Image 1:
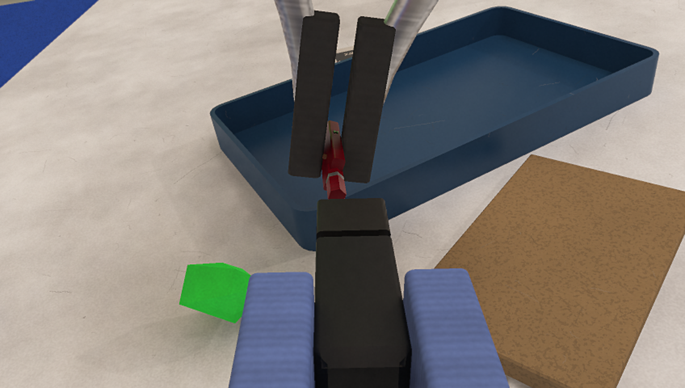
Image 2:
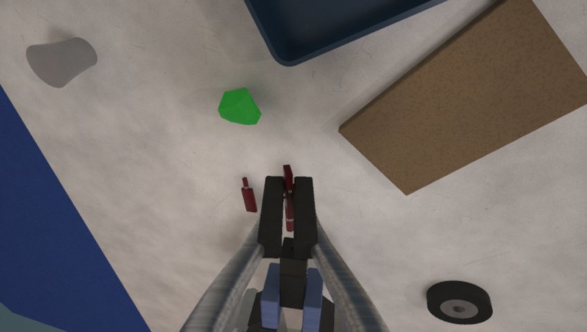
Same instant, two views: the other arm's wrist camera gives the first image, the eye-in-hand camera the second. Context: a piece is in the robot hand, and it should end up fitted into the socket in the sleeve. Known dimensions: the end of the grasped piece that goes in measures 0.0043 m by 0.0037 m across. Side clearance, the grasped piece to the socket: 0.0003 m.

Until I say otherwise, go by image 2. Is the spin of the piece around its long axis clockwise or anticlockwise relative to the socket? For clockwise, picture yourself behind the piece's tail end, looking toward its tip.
Anticlockwise
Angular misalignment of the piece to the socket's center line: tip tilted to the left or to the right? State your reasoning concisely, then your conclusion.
Tip at (290, 229)
30 mm back along its center line: (288, 177)
If it were straight, that would be at (291, 177)
The difference has a component of 3.4 px to the left
At about 2.33 px/mm, that's 3.4 / 2.33 = 1.5 mm
Its tail end leans asin(1.5 / 30) = 3° that way, so its tip points to the right
=> Right
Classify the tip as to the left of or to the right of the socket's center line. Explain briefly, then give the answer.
Tip at (290, 229), socket at (294, 248)
Gap along the axis ≈ 12.8 mm
Pushed straight in, it lands at (289, 248)
Its miss has a component of 5.2 px to the left
Scale that way ≈ 1.99 px/mm
Offset = 5.2 / 1.99 = 2.6 mm
=> Left
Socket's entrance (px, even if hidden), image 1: (351, 228)
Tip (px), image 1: (337, 196)
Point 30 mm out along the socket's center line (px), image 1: (346, 162)
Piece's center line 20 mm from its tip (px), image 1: (331, 157)
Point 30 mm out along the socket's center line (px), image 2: (296, 201)
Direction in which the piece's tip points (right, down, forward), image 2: [0.02, 0.85, 0.53]
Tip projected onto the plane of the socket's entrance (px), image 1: (338, 228)
